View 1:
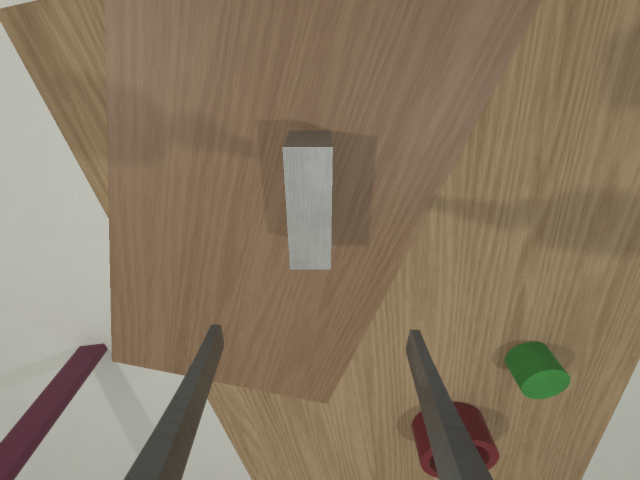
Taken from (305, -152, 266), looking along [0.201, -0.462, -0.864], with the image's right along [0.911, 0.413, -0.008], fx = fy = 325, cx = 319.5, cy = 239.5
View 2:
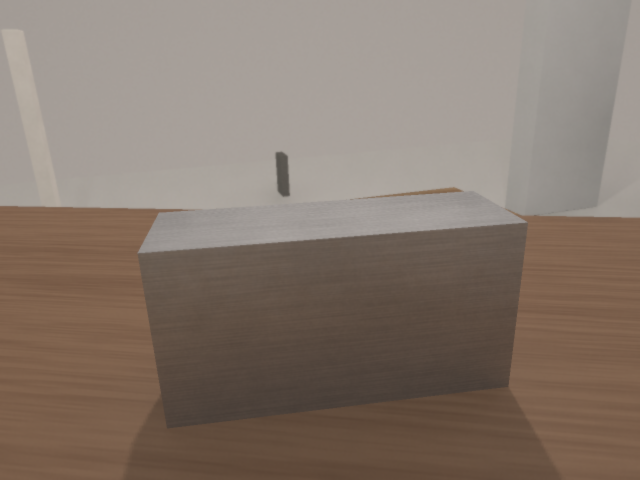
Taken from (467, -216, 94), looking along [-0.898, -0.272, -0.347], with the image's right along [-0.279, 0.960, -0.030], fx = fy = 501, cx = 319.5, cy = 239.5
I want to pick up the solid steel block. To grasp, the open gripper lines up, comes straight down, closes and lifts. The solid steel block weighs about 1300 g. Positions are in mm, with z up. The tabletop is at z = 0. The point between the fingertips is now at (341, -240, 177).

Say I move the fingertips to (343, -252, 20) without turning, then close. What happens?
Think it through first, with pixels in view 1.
Open fingertips: (271, 199) and (358, 201)
Their height above the table: 20 mm
Way in: clear.
The fingers overlap it by 32 mm from their tips.
Width at the pads: 33 mm
Once gripped, the pads press on it head-on.
Weight: about 1300 g
Center of mass: (310, 200), 2 mm horizontally from the middle of where it's gripped
The pads can hold that.
Answer: It's held firmly, and lifts cleanly.

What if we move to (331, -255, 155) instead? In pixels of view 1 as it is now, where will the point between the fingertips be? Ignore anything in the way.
(281, 314)

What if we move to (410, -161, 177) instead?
(618, 239)
